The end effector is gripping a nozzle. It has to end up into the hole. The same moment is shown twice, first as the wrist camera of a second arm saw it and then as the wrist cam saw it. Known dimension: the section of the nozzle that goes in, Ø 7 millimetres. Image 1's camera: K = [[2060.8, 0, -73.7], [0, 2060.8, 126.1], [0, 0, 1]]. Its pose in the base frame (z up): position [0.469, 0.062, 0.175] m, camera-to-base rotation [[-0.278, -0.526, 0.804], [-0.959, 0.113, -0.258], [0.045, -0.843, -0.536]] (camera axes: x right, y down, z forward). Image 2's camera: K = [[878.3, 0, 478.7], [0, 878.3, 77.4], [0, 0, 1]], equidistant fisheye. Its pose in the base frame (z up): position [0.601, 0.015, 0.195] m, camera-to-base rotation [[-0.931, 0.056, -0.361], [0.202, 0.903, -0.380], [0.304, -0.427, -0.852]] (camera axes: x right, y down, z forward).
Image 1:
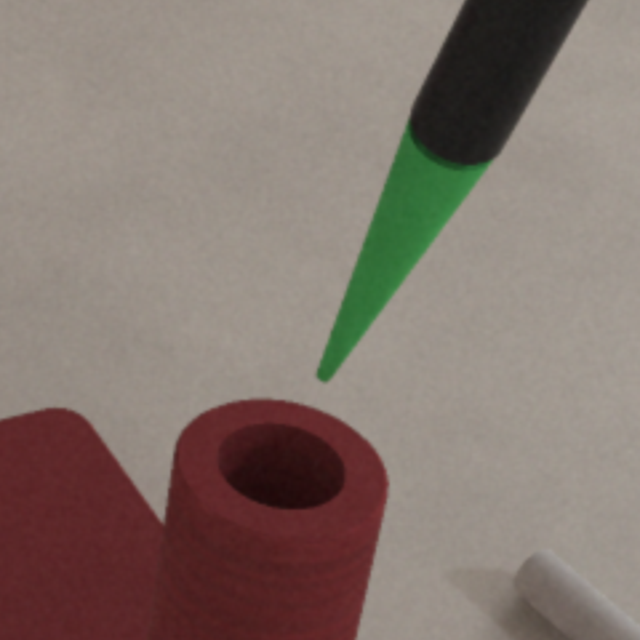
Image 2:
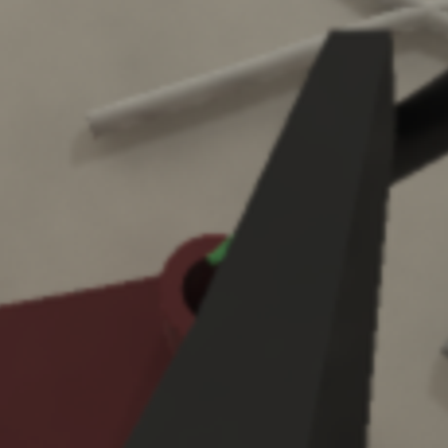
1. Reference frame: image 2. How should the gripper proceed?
Swing the nozzle's rear end 20.5 degrees left and 3.0 degrees down in the image, pivoting on its leading end. Move the nozzle 3 mm down in the image. Then push it straight in.
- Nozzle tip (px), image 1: (323, 375)
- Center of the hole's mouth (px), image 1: (281, 465)
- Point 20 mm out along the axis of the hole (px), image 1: (313, 288)
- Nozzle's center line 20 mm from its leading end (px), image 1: (390, 251)
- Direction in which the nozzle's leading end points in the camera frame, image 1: [-0.12, 0.60, 0.79]
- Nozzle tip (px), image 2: (212, 259)
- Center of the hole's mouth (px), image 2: (216, 289)
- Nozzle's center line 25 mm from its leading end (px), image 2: (283, 215)
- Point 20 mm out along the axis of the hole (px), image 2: (220, 261)
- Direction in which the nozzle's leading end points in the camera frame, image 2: [-0.62, 0.40, 0.68]
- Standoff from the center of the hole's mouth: 9 mm
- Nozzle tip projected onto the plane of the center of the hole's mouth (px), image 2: (211, 272)
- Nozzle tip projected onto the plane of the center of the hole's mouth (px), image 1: (308, 456)
